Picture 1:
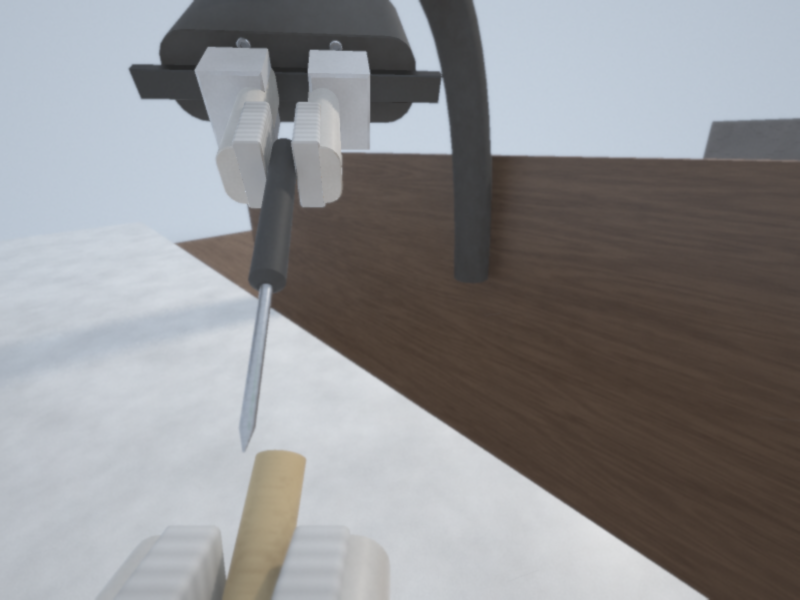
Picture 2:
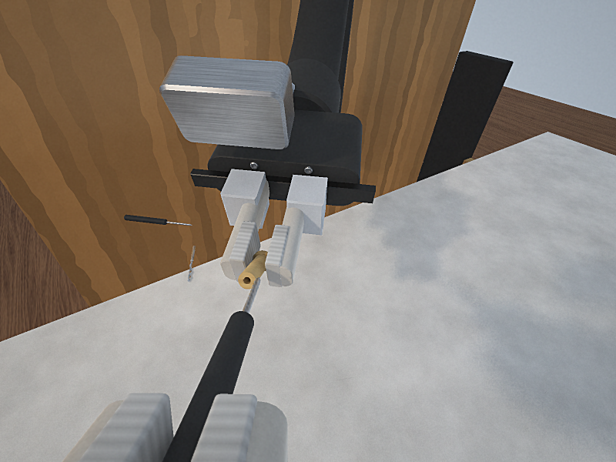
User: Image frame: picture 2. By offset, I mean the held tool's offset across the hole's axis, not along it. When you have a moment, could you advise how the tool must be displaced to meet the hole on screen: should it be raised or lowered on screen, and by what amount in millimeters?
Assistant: Lowered, 2 mm
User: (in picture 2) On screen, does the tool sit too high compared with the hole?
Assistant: Yes
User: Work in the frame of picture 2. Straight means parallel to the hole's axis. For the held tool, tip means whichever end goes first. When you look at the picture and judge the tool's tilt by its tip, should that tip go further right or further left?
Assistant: The tip should go further right.
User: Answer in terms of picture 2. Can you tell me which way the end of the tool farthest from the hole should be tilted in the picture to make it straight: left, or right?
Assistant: Left
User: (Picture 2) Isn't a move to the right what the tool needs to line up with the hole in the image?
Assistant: No
